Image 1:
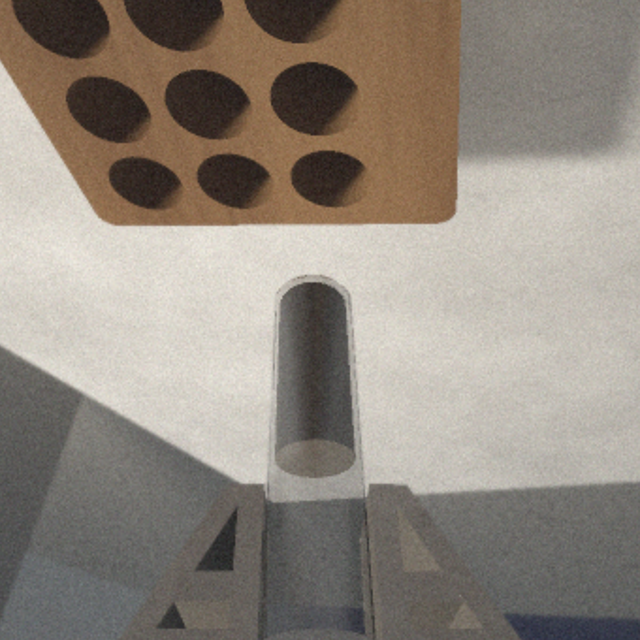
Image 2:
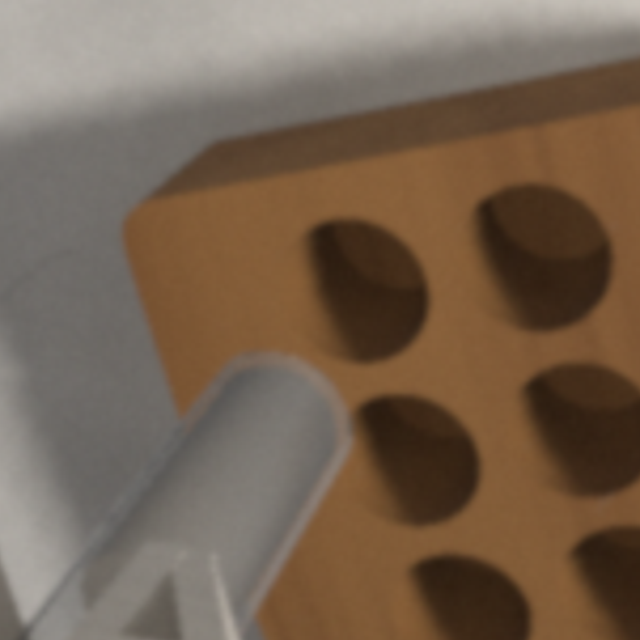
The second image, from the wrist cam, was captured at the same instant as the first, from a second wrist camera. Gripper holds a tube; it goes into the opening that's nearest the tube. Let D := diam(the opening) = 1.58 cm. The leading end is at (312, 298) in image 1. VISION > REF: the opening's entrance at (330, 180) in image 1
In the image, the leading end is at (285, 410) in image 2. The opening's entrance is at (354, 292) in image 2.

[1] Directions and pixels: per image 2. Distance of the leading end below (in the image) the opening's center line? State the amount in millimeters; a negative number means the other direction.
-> 0.6
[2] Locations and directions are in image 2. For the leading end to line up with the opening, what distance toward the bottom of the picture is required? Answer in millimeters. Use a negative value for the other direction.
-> -0.6
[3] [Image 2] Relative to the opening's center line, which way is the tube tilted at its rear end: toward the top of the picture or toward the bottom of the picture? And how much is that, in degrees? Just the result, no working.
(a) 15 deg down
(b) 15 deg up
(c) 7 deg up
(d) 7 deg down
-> d
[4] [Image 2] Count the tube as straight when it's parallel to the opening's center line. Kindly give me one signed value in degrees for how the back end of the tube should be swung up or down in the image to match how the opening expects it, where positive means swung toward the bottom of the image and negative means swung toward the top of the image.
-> -7°
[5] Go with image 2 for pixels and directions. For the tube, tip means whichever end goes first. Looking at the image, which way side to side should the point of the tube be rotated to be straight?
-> Left
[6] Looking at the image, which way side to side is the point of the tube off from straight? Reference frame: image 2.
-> Right
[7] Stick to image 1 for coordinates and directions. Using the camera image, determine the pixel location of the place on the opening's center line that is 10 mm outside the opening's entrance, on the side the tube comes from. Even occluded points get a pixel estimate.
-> (324, 219)
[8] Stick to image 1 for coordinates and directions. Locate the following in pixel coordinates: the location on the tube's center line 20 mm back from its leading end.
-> (314, 403)
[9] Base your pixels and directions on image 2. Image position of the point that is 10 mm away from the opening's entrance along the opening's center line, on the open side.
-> (331, 328)
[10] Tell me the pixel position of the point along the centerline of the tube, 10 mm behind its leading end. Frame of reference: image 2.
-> (241, 474)
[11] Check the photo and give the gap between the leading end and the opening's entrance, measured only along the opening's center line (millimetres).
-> 27.8 mm
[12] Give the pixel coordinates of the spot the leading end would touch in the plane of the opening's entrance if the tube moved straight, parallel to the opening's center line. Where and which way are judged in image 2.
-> (356, 298)
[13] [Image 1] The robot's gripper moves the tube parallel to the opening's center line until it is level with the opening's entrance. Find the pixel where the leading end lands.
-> (330, 178)
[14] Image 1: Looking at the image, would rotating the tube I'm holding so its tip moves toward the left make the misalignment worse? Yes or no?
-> Yes
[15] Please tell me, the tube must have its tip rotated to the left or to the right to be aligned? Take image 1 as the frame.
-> To the right.
